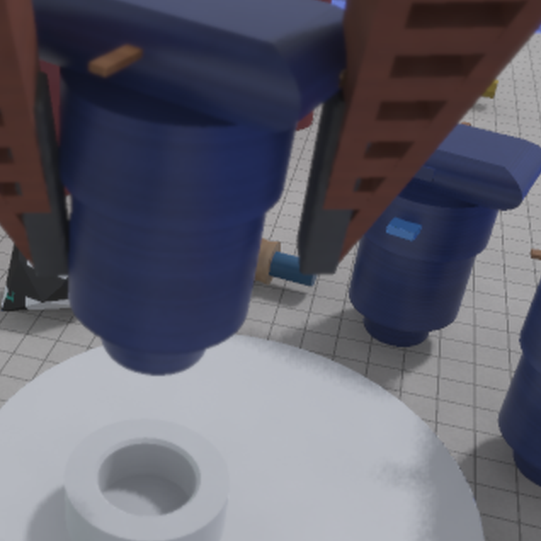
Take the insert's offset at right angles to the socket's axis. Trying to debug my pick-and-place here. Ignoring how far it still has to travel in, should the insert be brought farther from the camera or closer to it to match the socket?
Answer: Closer
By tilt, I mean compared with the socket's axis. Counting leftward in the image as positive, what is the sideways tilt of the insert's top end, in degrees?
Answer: -2°
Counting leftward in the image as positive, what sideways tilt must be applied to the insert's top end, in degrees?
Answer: 2°
